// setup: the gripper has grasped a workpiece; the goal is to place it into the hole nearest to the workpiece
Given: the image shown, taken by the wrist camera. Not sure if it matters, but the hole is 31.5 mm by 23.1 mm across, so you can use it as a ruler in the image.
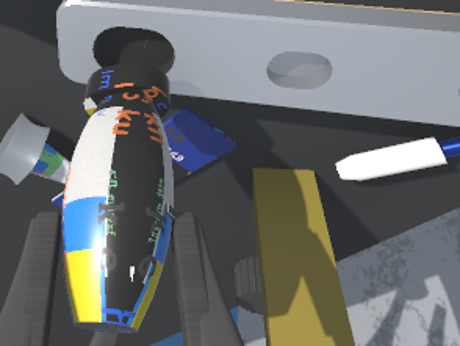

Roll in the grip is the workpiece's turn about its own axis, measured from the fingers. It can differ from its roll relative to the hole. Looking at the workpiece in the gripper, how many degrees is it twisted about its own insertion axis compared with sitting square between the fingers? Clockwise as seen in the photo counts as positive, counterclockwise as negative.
-25°

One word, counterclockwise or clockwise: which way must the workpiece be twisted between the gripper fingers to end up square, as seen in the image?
clockwise

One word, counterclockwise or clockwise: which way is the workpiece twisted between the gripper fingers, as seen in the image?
counterclockwise

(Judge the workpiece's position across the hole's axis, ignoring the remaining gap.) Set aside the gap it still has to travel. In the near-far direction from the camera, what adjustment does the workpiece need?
Move it nearer the camera.

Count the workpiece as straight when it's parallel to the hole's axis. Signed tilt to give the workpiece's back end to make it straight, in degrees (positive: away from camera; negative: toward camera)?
-15°

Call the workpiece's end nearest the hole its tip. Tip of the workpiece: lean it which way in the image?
Right

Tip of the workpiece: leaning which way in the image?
Left

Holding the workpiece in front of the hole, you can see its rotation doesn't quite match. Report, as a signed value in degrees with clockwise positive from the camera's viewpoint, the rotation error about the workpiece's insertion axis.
-23 degrees

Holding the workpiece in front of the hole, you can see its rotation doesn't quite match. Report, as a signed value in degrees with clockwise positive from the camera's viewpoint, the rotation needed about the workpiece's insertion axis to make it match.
+23 degrees
